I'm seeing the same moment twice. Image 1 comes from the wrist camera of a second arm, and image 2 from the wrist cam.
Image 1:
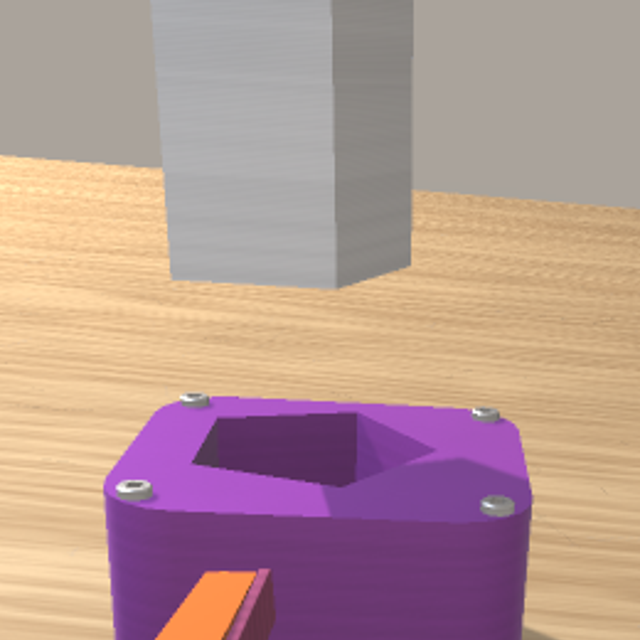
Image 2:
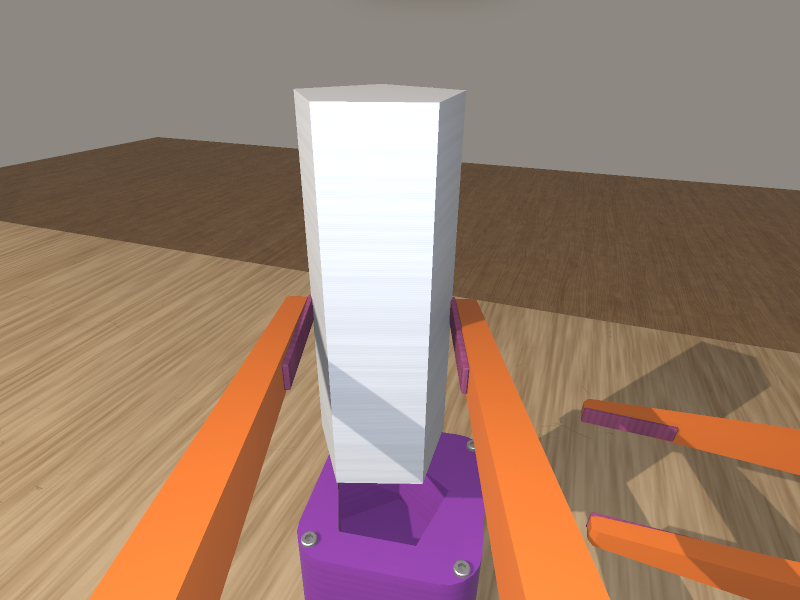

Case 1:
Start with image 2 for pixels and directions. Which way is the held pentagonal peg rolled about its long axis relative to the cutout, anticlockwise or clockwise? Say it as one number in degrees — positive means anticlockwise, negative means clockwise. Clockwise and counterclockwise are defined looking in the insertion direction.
11

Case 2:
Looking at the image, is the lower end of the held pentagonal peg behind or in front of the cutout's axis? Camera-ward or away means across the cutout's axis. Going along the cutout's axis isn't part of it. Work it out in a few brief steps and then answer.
Image 2: lower end at (382, 440), cutout at (388, 495)
Image 1: lower end at (281, 265), cutout at (310, 444)
Let g be the gap along the axis, d the offset away from image 2's camera, and s the offset to the right in image 2
s ≈ -2.1 mm
In image 2 it looks 15.3 mm out along the axis: 0.66 g + 0.75 d + 0.01 s = 15.3
In image 1 it looks 26.7 mm out along the axis: 0.95 g + 0.04 d - 0.31 s = 26.7
Solving: g = 27.6 mm, d = -3.8 mm
=> In front

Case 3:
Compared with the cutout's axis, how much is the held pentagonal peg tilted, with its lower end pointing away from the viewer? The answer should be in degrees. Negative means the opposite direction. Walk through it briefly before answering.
Lower end at (382, 440)
50 mm back along its center line: (380, 291)
If it were straight, that would be at (381, 289)
The difference has a component of 2.2 px toward the viewer
At about 1.72 px/mm, that's 2.2 / 1.72 = 1.3 mm
Its back end leans asin(1.3 / 50) = 1° that way, so its lower end points away from the viewer
=> 1
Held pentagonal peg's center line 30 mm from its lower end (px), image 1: (273, 48)
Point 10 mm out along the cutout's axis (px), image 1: (310, 383)
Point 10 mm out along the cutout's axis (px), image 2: (388, 473)
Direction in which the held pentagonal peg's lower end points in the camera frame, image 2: [-0.01, 0.88, 0.47]
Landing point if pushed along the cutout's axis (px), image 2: (382, 505)
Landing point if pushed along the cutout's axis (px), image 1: (283, 440)
